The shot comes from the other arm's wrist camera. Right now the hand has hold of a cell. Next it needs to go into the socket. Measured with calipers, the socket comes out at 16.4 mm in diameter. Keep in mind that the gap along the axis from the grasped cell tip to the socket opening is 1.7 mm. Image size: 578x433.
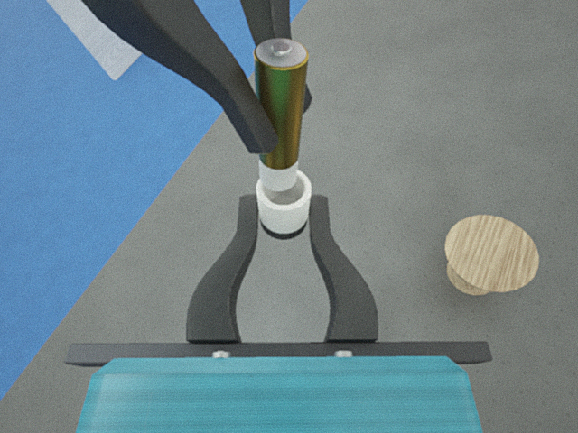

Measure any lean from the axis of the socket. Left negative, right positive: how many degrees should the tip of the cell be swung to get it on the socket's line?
1.5°
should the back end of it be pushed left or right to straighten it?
left
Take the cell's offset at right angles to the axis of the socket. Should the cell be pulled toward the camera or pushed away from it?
pulled
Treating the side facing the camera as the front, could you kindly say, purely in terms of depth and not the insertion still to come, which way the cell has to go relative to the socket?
Toward the front
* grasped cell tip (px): (278, 177)
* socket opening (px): (283, 187)
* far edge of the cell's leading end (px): (278, 163)
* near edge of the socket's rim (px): (284, 204)
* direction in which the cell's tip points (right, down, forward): [-0.05, 0.54, 0.84]
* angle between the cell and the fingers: 31.7°
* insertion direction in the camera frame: [-0.03, 0.53, 0.85]
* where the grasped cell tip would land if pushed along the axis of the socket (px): (278, 179)
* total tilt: 1.6°
